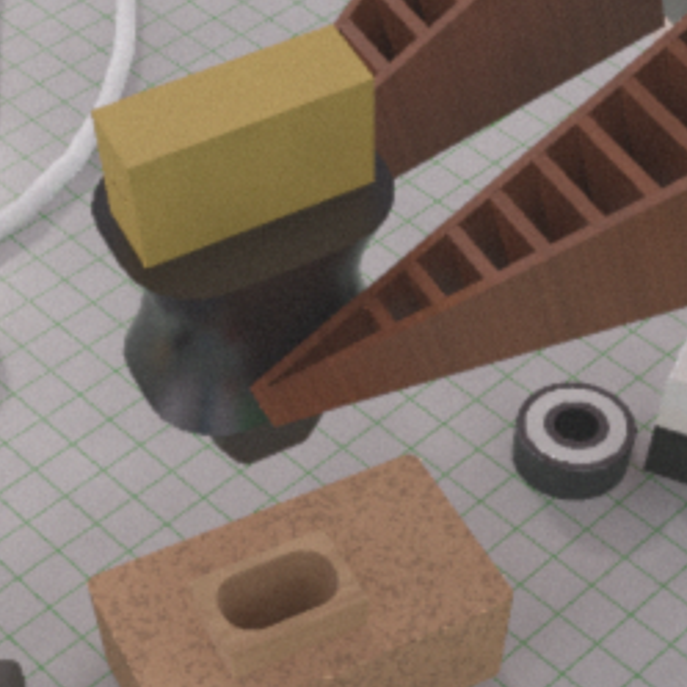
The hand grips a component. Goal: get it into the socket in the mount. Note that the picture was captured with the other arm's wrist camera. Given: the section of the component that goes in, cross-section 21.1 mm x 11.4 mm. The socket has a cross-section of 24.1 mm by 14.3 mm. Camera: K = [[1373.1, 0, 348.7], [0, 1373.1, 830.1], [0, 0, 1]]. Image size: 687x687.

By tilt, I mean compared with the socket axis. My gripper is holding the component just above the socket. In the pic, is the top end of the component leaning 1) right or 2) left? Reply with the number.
2

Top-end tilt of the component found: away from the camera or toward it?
The top end is tilted 3° toward the camera.

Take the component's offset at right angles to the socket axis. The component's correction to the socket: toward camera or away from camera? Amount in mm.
Toward camera, 13.3 mm.
